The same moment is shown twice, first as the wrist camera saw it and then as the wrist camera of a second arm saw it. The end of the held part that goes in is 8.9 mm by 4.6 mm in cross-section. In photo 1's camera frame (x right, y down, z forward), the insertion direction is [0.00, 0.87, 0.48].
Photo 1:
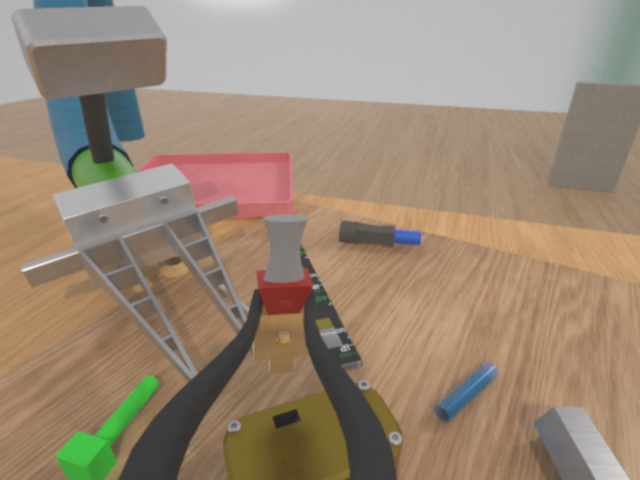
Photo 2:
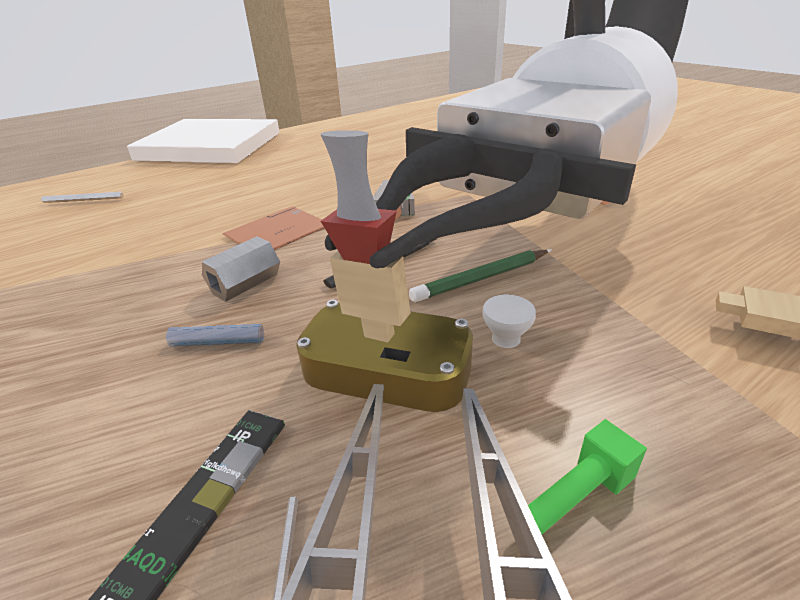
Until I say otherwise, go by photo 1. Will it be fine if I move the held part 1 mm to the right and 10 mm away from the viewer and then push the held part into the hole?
Not yet. That move goes the wrong way. Tilt the held part's tail end 4 degrees to the left, pivoting on its lower end. Turn it 10 degrees anticlockwise, as seen from its tail end. Shift the held part 1 mm to the right and 10 mm toward the viewer. Then slide it straight in.
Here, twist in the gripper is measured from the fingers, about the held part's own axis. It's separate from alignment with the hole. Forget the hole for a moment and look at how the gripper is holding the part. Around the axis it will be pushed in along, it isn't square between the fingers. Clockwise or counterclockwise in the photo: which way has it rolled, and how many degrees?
counterclockwise, 11 degrees
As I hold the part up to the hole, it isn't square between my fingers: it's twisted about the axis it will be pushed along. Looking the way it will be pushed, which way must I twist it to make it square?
Clockwise
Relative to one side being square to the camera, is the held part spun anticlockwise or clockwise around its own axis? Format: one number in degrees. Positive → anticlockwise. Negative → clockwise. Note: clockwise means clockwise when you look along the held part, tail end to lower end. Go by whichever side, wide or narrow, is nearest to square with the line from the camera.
+8
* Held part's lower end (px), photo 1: (280, 368)
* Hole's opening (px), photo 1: (286, 418)
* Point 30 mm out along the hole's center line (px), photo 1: (283, 363)
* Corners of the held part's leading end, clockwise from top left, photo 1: (269, 365), (290, 363), (292, 372), (270, 374)
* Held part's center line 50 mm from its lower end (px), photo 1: (284, 259)
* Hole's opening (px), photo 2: (395, 354)
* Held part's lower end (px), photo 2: (379, 335)
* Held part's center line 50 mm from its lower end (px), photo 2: (353, 190)
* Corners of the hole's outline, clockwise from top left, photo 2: (384, 347), (411, 351), (406, 362), (379, 357)
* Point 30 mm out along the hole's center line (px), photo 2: (390, 285)
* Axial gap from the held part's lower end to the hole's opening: 16 mm
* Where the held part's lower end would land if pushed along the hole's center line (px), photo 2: (382, 372)
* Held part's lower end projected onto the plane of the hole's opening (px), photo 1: (282, 397)
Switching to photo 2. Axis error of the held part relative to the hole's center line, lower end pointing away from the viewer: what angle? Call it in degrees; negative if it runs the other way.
-1
